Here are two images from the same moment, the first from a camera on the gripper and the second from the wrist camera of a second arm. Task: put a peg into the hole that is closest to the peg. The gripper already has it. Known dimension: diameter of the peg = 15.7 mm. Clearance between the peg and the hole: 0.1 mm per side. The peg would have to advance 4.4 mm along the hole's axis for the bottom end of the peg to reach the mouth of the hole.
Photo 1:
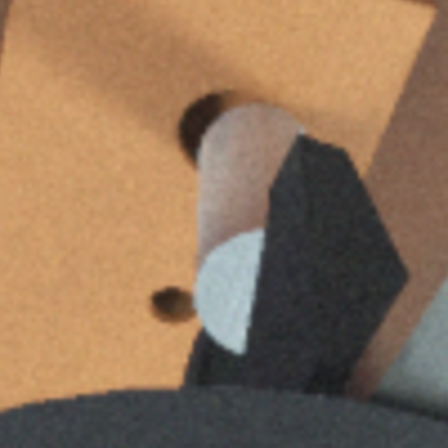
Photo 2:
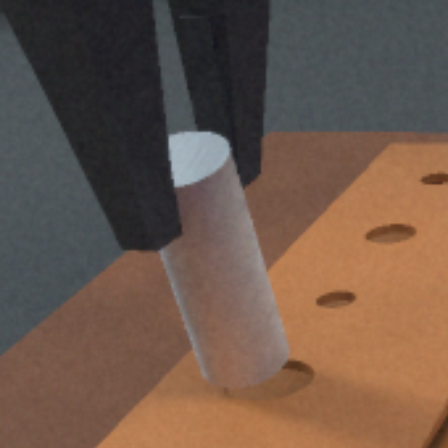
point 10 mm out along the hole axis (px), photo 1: [227, 179]
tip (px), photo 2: [245, 358]
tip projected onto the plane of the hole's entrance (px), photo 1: [257, 139]
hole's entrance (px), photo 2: [269, 379]

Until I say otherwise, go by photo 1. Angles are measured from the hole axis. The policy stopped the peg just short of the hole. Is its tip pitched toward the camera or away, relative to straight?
Its tip is pitched away from the camera.
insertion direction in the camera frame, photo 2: [0.07, 0.91, 0.42]
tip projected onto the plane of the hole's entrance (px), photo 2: [248, 380]
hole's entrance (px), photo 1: [232, 137]
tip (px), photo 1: [256, 157]
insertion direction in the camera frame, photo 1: [0.06, -0.62, 0.78]

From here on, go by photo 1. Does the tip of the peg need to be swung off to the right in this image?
Yes.
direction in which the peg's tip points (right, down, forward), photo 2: [0.13, 0.76, 0.63]
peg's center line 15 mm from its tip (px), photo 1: [258, 199]
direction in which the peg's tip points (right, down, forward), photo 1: [-0.01, -0.41, 0.91]

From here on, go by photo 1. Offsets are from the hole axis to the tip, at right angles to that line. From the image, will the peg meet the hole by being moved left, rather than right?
Yes

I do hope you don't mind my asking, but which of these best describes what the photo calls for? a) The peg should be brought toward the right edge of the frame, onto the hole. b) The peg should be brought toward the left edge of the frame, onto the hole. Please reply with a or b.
b

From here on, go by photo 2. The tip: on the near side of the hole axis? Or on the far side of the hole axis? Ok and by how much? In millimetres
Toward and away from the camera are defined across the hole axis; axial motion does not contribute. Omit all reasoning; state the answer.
1 mm to the far side

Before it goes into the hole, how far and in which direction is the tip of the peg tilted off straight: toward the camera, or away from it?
13.6° away from the camera

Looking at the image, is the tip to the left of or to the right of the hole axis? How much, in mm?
4 mm left

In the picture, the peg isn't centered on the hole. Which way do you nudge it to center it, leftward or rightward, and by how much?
Rightward, 4 mm
